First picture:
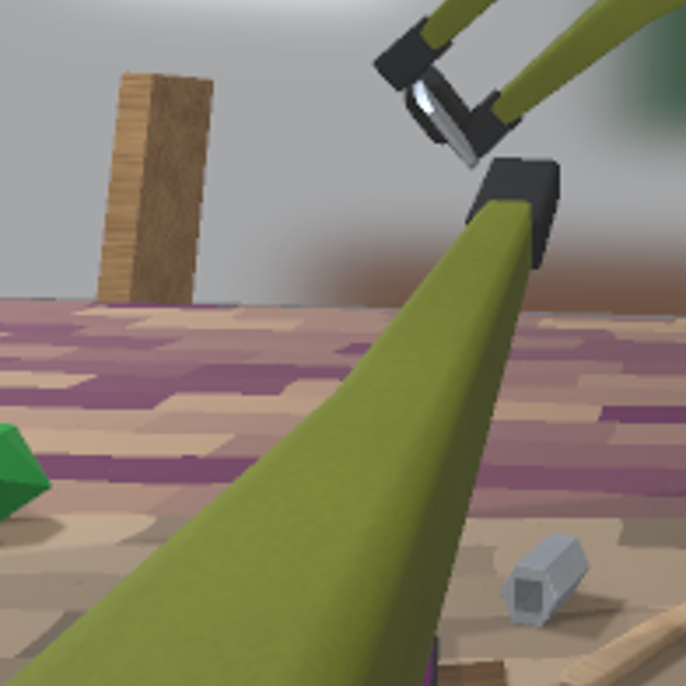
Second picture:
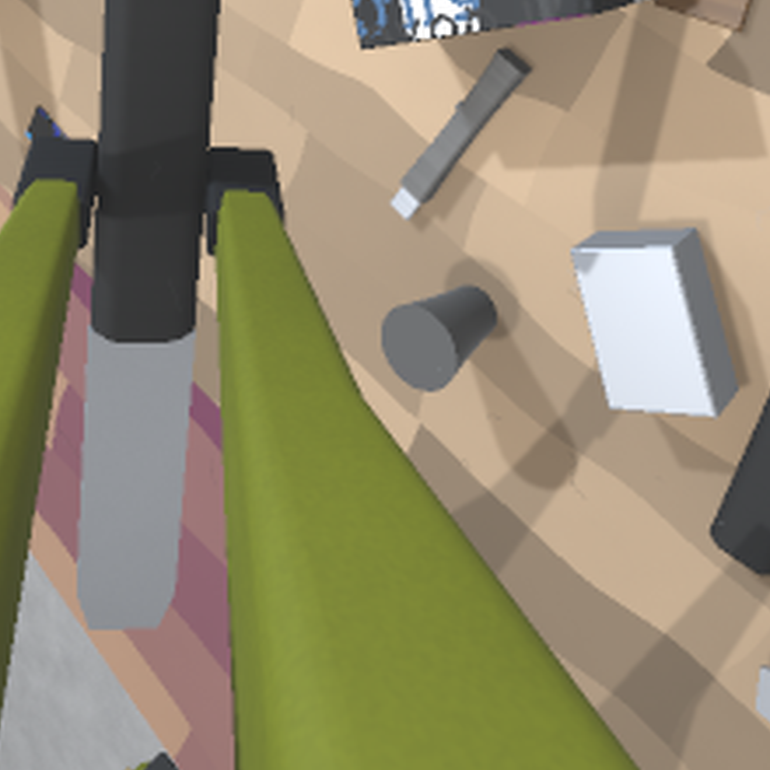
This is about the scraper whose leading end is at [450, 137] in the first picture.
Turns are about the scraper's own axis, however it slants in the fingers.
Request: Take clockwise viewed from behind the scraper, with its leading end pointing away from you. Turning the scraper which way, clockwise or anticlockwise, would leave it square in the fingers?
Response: Clockwise
